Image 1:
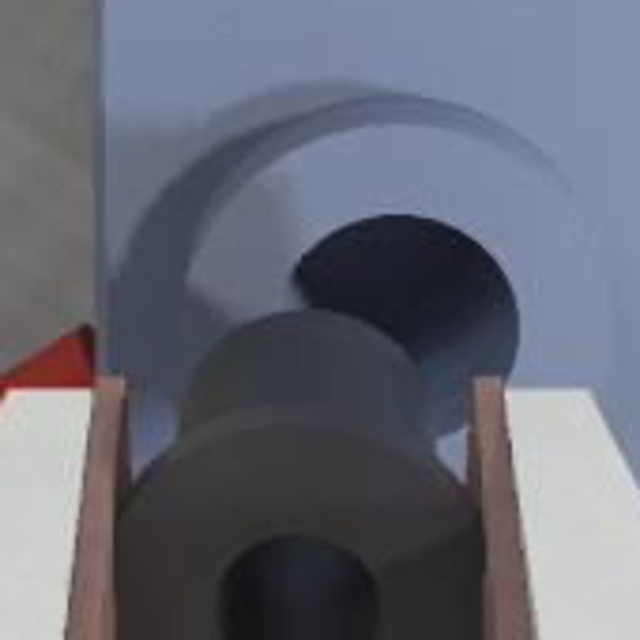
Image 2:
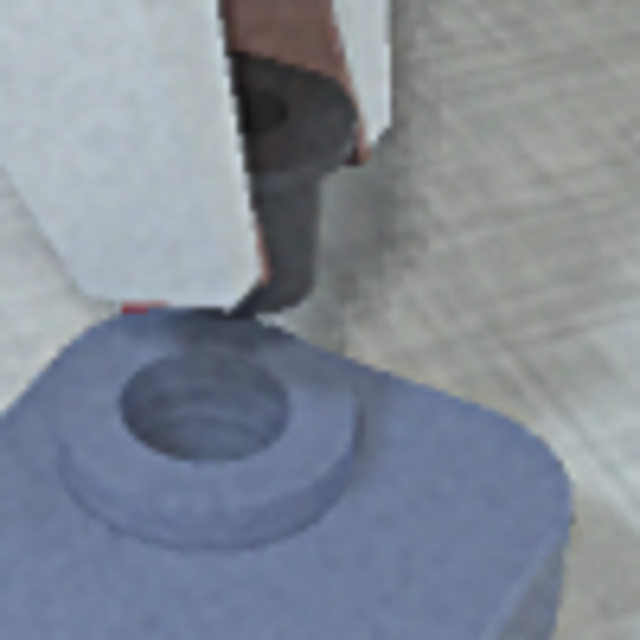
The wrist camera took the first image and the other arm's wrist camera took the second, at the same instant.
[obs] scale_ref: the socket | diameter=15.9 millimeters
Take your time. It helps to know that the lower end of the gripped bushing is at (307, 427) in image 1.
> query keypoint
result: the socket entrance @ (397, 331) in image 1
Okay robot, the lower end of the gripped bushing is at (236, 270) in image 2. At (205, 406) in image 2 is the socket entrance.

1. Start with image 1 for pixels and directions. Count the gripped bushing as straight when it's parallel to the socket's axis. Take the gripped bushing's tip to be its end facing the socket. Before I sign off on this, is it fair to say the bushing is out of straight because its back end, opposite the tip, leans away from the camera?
Yes
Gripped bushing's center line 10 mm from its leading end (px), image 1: (302, 527)
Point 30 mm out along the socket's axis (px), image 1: (426, 604)
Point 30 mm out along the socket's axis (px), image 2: (218, 141)
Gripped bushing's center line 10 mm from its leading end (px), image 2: (239, 179)
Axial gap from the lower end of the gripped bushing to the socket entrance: 12 mm
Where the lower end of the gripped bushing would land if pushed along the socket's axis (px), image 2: (231, 370)
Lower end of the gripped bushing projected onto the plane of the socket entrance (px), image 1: (306, 335)

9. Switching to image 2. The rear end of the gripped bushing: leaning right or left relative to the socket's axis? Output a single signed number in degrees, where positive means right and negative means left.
-1

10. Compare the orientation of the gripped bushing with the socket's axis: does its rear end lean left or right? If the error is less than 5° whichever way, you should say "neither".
neither
